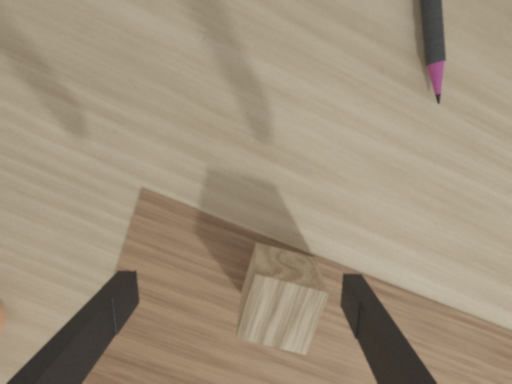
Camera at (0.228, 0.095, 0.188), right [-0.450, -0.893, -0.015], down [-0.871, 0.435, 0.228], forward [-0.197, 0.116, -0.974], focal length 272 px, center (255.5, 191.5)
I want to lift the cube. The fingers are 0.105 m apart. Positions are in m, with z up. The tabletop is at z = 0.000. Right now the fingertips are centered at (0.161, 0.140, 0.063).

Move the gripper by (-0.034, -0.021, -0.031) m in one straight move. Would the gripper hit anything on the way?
No.

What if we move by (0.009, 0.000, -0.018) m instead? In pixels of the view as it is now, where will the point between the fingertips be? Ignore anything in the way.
(234, 256)

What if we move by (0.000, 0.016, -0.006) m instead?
(214, 293)
